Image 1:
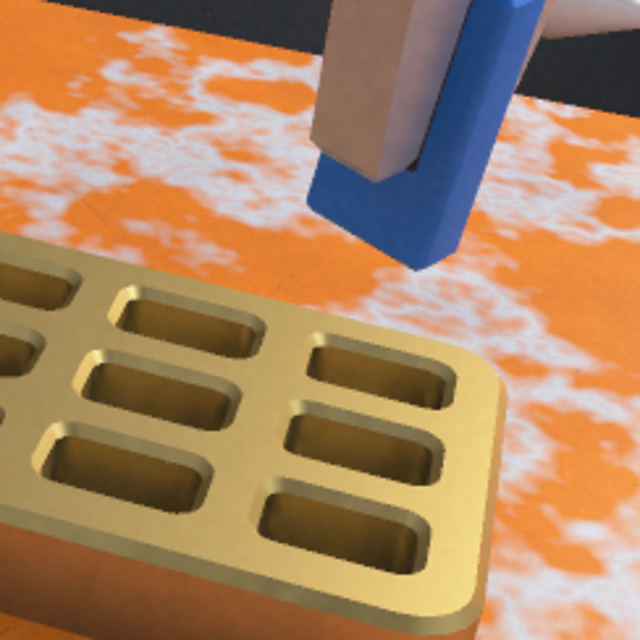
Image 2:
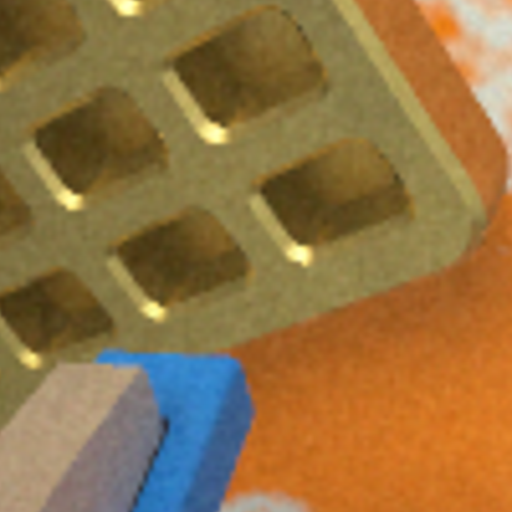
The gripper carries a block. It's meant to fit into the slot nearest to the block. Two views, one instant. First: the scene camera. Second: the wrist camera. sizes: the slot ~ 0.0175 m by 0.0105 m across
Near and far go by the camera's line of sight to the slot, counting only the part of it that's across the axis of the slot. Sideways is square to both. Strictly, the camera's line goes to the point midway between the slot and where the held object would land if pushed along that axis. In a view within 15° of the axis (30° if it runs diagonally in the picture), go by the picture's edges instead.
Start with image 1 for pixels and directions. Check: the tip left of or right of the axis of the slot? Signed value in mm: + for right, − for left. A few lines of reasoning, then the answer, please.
Tip at [378, 231], slot at [340, 524]
Gap along the axis ≈ 34.8 mm
Pushed straight in, it lands at [315, 502]
Its miss has a component of 29.1 px left
Scale that way ≈ 9.08 px/mm
Offset = 29.1 / 9.08 = 3.2 mm
Answer: -3.2

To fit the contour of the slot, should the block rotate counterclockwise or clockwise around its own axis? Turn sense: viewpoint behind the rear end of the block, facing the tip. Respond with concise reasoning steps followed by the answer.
Across its tip, its midline runs from [326, 200] to [432, 262]
Matched to the slot, that would run from [316, 211] to [442, 251]
So it's rolled about 26° clockwise
Answer: Counterclockwise

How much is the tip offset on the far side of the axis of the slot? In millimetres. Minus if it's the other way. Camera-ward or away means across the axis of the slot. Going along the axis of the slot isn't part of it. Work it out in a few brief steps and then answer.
Image 1: tip at [378, 231], slot at [340, 524]
Image 2: tip at [178, 381], slot at [329, 202]
Let g be the gap along the axis, d the offset away from image 1's camera, and s the offset to the right in image 1
s ≈ -3.2 mm
In image 1 it looks 30.6 mm out along the axis: 0.83 g + 0.56 d = 30.6
In image 2 it looks -4.1 mm across the axis (right is positive): -0.87 d + 0.49 s = -4.1
Solving: g = 34.9 mm, d = 2.9 mm
Answer: 2.9

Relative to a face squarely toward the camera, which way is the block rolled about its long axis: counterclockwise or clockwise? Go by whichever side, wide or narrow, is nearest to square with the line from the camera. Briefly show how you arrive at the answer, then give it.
Across its tip, its midline runs from [326, 200] to [432, 262]
Square to the camera, that would run from [316, 210] to [442, 252]
So it's rolled about 25° clockwise
Answer: Clockwise

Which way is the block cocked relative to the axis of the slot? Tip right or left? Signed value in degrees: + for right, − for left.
-5

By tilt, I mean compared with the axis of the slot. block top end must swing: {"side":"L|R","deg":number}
{"side":"L","deg":5}

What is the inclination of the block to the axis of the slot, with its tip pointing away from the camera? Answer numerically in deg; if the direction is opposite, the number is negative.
3

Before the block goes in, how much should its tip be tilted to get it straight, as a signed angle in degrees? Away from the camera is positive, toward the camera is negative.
-3°
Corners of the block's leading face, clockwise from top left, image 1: [308, 208], [344, 192], [449, 253], [415, 272]
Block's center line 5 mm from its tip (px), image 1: [392, 191]
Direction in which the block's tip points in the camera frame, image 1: [-0.21, 0.86, 0.46]
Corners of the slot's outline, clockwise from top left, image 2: [248, 190], [364, 140], [413, 213], [298, 259]
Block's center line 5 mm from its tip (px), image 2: [163, 415]
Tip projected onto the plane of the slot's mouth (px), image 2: [295, 191]

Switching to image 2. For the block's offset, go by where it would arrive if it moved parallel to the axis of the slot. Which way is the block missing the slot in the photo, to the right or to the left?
It's missing it to the left.

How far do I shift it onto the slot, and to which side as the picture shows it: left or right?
4.1 mm to the right
